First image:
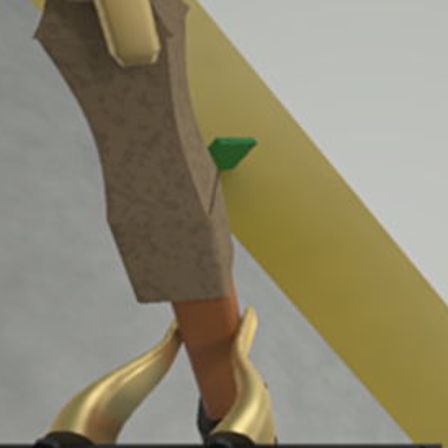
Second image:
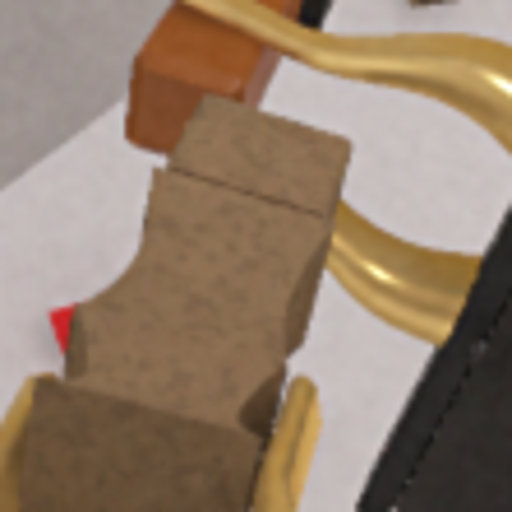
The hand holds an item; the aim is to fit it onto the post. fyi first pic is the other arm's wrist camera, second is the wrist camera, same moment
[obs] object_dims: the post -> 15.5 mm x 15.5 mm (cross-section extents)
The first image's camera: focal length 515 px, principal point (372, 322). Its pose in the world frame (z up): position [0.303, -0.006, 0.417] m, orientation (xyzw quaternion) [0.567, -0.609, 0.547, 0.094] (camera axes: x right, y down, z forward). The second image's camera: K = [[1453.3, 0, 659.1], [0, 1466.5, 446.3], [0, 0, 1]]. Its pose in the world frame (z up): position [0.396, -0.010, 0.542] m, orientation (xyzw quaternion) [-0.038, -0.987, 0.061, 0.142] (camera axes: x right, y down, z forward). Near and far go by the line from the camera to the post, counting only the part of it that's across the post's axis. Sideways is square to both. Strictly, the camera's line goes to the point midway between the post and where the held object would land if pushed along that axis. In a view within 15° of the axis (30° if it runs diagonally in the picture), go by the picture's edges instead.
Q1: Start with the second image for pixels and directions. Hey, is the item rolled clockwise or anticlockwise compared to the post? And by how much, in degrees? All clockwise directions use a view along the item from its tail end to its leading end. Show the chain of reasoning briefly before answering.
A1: Across its leading end, its midline runs from (190, 157) to (338, 203)
Matched to the post, that would run from (190, 158) to (338, 202)
So it's rolled about 1° clockwise
=> 1 degree clockwise

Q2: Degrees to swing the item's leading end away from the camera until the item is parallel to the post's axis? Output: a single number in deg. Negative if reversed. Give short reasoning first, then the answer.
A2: Leading end at (265, 180)
50 mm back along its center line: (174, 394)
If it were straight, that would be at (174, 394)
The difference has a component of 0.7 px nearer to the camera
At about 7.33 px/mm, that's 0.7 / 7.33 = 0.1 mm
Its tail end leans asin(0.1 / 50) = 0° that way
=> 0

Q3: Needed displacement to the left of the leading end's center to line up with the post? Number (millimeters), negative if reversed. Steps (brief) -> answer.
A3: Leading end at (265, 180), post at (180, 118)
Gap along the axis ≈ 11.8 mm
Pushed straight on, it lands at (281, 142)
Its miss has a component of 101.3 px to the right
Scale that way ≈ 7.54 px/mm
Offset = 101.3 / 7.54 = 13.4 mm
=> 13.4

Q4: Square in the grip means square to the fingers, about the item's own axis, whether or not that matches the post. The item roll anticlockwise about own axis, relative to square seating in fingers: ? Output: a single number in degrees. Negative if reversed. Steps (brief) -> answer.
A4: Across its leading end, its midline runs from (190, 157) to (338, 203)
Square in the fingers, that would run from (190, 179) to (340, 181)
So it's rolled about 19° clockwise
=> -19

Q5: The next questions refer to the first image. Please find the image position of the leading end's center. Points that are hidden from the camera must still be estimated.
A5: (189, 274)

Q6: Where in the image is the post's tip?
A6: (200, 279)

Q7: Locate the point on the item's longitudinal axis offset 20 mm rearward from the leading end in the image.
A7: (168, 198)

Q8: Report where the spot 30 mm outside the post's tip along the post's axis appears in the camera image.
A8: (173, 176)

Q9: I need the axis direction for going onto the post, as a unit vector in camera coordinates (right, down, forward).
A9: [-0.02, 0.74, 0.67]

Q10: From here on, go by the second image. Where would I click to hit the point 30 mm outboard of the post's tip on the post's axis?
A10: (121, 222)

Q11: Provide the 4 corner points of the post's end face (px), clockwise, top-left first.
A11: (144, 68), (228, 94), (215, 166), (133, 142)

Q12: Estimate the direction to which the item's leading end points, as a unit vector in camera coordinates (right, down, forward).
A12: [-0.02, -0.60, 0.80]

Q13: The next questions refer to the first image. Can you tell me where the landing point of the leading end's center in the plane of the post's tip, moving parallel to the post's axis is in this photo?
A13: (199, 312)
